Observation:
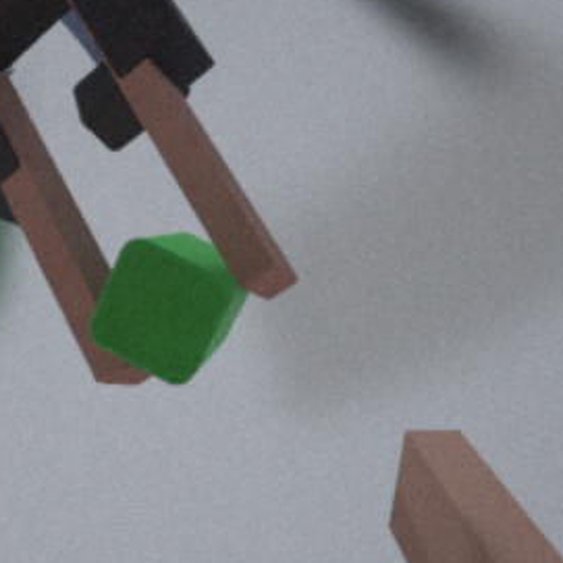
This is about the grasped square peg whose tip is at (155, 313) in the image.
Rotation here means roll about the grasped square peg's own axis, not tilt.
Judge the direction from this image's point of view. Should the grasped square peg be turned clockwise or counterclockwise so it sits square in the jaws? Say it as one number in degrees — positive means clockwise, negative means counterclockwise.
29
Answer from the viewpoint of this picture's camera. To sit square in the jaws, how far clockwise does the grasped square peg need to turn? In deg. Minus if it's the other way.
29
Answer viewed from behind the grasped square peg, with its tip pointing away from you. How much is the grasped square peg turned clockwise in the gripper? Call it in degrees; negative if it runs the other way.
29
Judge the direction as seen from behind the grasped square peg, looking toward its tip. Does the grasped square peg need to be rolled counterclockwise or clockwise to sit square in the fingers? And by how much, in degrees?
counterclockwise, 29°
